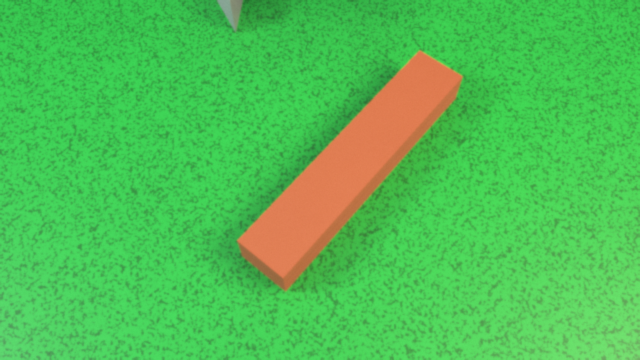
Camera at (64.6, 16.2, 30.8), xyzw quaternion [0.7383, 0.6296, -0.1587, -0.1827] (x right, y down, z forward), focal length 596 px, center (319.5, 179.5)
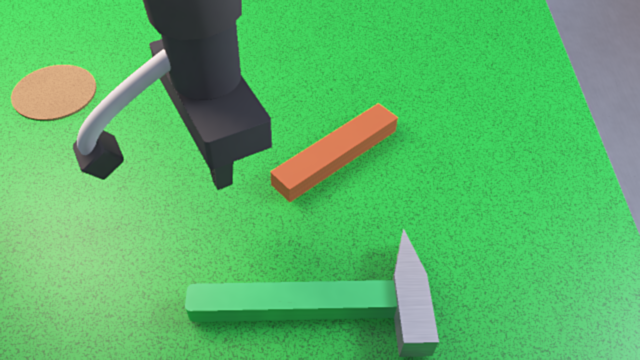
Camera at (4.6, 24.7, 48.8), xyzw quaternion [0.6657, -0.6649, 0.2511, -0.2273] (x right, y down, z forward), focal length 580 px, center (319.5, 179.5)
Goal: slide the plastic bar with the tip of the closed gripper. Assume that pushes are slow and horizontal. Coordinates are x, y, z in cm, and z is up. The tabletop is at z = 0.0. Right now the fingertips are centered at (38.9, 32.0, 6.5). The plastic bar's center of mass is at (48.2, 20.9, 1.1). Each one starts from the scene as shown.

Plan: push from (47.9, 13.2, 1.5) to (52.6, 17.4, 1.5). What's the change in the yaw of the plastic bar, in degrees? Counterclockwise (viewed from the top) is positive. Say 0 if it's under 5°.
20

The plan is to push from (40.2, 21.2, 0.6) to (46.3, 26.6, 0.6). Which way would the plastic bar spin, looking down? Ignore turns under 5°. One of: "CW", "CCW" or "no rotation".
CW

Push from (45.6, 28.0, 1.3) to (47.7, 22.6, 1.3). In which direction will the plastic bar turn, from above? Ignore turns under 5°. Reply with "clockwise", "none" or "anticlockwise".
anticlockwise

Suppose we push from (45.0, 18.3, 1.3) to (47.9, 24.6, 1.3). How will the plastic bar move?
It slides, and turns clockwise by about 30° (seen from above).

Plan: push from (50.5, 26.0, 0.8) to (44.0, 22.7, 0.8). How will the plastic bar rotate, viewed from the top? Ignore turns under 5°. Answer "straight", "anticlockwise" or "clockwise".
anticlockwise

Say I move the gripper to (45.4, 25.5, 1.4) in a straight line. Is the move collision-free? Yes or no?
No

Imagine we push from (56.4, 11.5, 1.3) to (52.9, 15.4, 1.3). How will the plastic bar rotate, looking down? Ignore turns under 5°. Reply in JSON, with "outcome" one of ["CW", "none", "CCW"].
{"outcome": "none"}

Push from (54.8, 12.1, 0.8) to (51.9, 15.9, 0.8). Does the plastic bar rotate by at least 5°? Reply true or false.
false

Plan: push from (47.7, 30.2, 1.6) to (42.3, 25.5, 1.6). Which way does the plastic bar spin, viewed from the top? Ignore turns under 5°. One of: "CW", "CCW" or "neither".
CCW

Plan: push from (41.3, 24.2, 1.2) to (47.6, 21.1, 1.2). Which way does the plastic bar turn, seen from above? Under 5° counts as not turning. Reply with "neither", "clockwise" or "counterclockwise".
clockwise

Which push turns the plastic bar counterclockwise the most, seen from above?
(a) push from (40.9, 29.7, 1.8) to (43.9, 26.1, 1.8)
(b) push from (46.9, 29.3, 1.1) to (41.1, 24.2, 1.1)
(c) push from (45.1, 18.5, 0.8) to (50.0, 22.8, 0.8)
(b)

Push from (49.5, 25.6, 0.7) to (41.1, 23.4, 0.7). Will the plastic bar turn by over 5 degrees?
Yes.
